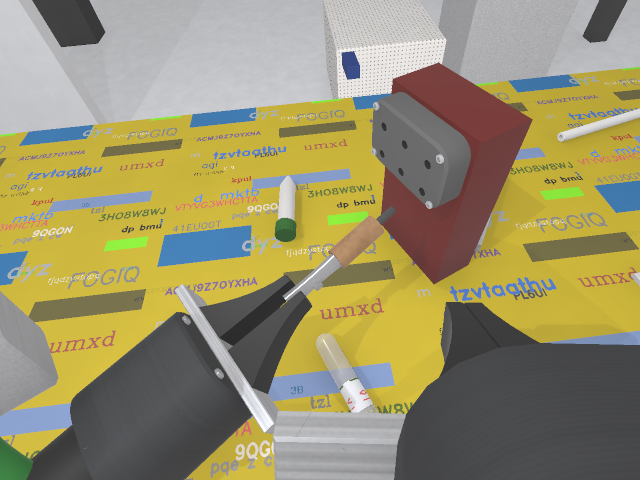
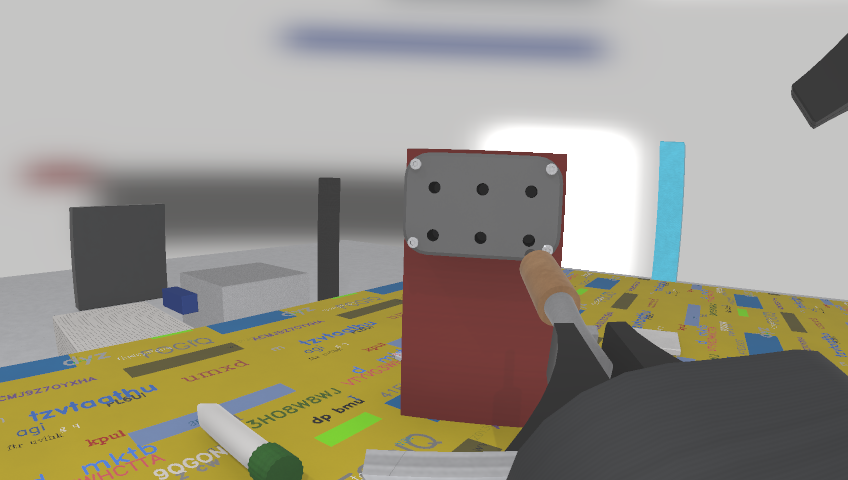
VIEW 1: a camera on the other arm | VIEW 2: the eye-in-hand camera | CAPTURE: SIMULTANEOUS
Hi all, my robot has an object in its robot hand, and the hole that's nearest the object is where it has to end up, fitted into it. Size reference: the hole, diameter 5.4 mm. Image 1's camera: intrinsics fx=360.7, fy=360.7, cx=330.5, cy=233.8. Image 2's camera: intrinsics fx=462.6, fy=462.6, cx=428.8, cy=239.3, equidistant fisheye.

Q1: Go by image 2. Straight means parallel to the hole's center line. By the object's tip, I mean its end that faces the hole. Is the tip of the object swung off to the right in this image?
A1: No.
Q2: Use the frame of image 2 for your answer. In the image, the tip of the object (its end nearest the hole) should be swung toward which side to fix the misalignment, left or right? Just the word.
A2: right
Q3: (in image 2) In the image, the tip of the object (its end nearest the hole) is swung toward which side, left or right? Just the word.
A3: left
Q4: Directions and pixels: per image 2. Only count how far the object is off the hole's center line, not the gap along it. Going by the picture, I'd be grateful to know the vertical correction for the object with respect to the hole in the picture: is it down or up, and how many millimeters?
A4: Up, 3.2 mm
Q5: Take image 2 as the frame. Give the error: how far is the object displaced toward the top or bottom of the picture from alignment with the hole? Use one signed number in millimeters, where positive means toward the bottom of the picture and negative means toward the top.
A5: +3.2 mm
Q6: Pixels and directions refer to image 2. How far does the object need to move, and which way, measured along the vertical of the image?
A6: 3.2 mm toward the top
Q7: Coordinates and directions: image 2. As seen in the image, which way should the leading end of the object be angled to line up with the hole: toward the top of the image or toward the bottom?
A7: bottom
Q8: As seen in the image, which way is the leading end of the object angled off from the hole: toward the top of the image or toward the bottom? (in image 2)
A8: top
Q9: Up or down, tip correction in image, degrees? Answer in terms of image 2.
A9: Down 12°
